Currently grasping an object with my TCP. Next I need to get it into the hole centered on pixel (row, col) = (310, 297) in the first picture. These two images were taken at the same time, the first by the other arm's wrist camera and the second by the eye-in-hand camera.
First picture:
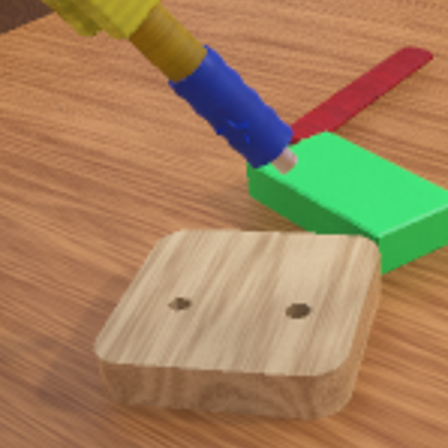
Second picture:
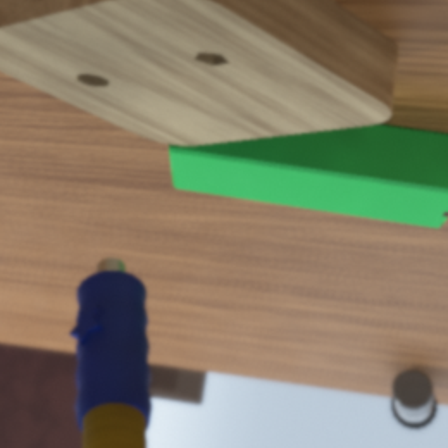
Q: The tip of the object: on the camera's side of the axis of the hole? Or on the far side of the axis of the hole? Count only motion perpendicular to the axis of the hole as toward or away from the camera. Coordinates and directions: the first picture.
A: far side
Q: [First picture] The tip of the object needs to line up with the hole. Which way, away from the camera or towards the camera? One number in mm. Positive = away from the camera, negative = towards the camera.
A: -8.7
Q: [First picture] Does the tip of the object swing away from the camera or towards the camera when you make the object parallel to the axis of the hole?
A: towards
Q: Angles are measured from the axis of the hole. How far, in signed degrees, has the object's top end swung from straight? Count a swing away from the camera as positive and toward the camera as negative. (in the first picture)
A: -8°
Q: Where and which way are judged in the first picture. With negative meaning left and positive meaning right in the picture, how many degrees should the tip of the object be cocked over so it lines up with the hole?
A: -34°
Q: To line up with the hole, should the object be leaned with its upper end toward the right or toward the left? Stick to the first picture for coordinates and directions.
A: Its upper end should be leaned toward the right.
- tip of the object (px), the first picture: (288, 165)
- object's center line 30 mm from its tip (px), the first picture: (176, 53)
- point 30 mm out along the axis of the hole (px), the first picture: (283, 165)
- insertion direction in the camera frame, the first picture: [0.06, 0.75, 0.66]
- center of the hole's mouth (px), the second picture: (93, 80)
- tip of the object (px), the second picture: (111, 267)
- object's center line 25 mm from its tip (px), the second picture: (113, 409)
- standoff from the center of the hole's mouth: 25.7 mm
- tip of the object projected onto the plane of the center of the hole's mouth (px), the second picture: (141, 99)
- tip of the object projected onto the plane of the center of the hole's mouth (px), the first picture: (300, 285)
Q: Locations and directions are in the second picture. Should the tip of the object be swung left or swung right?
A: It should be swung right.
